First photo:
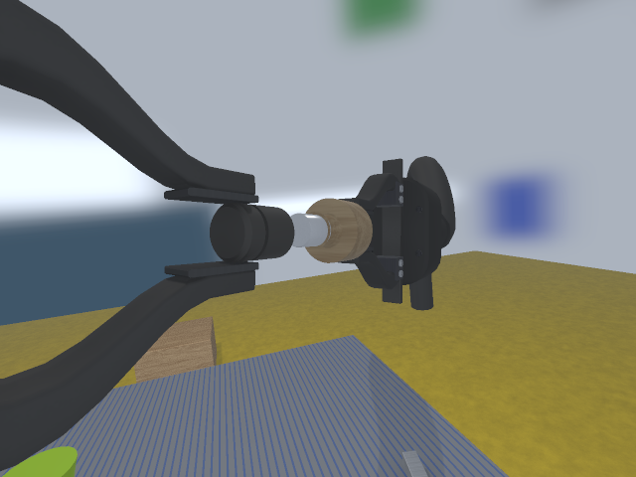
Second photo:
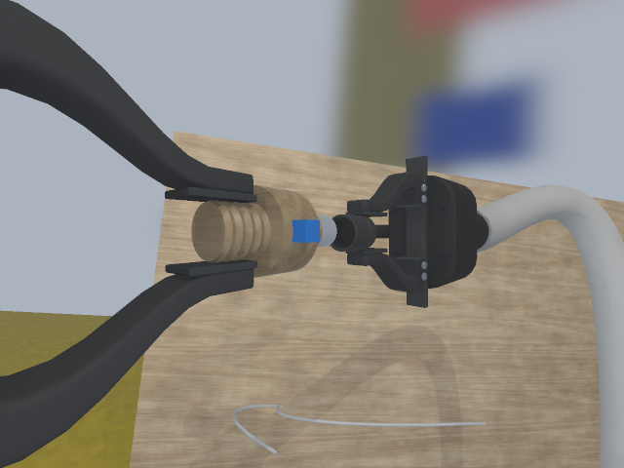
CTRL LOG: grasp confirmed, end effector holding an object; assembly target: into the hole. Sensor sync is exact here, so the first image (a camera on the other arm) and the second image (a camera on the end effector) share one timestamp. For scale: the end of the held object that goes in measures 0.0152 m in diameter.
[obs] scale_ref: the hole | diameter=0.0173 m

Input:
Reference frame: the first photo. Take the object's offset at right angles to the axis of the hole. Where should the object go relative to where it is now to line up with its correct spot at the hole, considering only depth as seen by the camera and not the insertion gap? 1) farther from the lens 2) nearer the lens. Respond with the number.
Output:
2
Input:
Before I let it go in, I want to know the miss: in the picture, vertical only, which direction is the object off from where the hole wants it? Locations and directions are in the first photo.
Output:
Up
